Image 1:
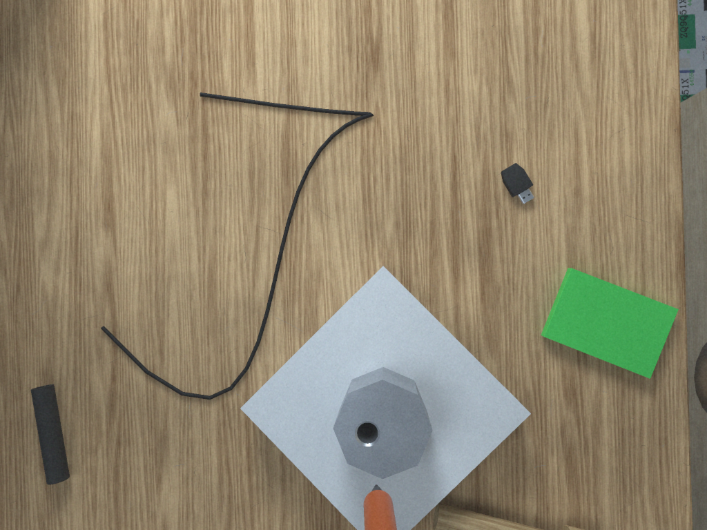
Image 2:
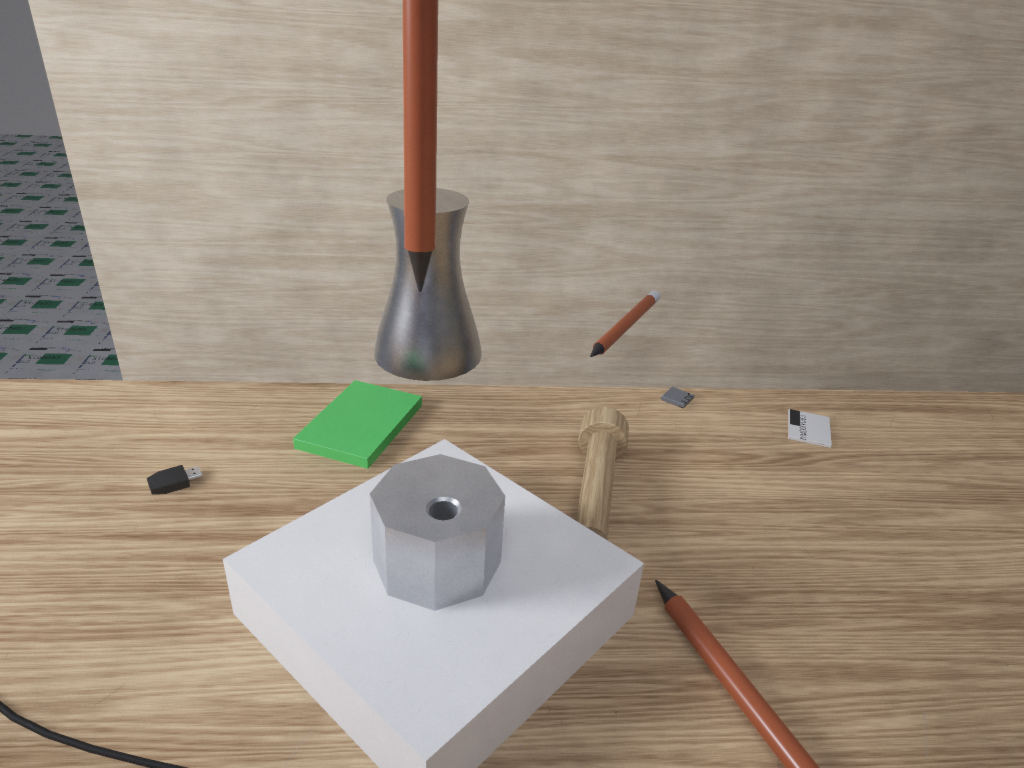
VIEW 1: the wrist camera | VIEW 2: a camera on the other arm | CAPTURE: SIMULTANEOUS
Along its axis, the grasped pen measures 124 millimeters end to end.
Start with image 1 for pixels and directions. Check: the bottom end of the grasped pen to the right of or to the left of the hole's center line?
right
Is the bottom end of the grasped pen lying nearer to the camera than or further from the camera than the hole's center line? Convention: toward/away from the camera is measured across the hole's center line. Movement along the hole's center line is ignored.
nearer
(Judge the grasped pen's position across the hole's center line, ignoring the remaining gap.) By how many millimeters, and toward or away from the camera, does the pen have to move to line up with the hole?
8.8 mm away from the camera.
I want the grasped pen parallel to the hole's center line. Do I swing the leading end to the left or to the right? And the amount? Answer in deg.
right, 4 degrees
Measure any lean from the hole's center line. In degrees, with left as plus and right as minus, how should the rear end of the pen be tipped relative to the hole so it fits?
+4°
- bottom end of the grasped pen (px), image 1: (376, 485)
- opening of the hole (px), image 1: (367, 433)
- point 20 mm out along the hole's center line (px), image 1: (365, 447)
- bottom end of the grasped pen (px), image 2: (420, 291)
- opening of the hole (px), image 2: (443, 508)
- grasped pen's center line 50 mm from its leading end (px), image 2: (420, 124)
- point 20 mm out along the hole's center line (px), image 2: (444, 464)
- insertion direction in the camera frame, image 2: [-0.06, 0.85, 0.52]
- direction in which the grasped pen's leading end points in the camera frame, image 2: [-0.06, 0.88, 0.46]
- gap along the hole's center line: 83.0 mm
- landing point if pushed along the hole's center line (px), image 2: (421, 496)
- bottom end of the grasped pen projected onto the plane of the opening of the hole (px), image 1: (379, 417)
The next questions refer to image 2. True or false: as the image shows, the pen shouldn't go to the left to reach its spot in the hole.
True
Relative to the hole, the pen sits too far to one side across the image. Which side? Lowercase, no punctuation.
left
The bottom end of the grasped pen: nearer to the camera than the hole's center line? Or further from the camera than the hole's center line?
further
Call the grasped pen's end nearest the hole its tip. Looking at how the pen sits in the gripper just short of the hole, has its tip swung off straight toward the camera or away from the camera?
Its tip has swung 4° toward the camera.
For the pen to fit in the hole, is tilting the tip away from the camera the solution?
Yes
